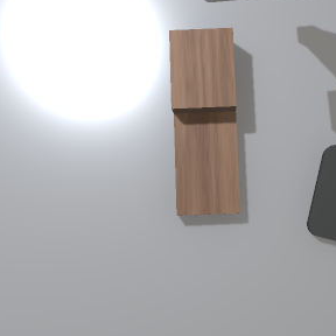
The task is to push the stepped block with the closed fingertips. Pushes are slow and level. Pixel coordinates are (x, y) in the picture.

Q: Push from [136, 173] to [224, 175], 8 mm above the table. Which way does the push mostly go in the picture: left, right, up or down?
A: right

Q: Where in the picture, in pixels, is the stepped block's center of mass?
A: [204, 105]

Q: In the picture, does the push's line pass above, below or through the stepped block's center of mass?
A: Below it

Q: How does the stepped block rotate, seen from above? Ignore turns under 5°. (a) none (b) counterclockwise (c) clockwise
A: b
